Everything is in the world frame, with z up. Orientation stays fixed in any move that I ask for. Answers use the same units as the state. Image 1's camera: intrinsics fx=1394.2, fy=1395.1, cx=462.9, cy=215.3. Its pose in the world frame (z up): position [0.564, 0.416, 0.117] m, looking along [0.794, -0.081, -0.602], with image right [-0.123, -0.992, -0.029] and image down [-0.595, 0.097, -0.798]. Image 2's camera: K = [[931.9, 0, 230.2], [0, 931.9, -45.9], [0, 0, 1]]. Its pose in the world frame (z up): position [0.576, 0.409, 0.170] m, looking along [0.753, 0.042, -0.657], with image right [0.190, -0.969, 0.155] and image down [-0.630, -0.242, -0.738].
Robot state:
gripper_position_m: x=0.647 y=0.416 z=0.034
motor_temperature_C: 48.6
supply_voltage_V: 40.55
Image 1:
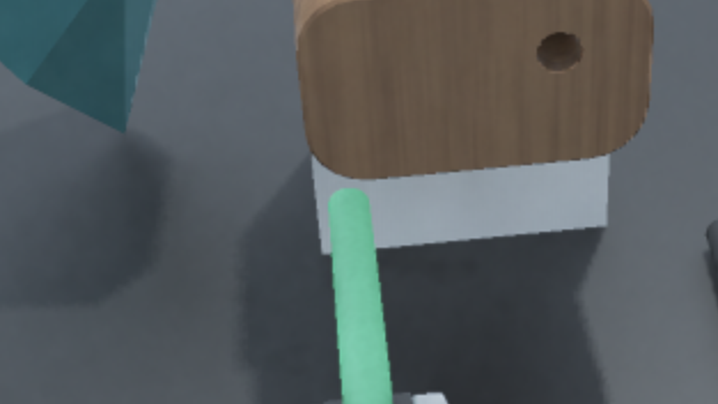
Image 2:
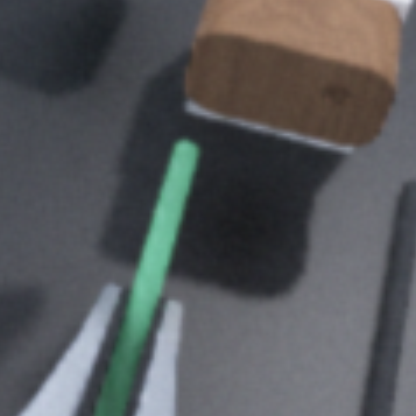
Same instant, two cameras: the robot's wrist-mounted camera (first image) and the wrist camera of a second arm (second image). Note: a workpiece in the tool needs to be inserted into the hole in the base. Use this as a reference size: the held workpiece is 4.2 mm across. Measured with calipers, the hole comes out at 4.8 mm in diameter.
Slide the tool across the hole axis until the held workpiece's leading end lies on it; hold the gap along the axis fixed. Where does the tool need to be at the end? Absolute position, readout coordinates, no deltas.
x=0.647 y=0.392 z=0.040

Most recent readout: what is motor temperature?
48.6 C
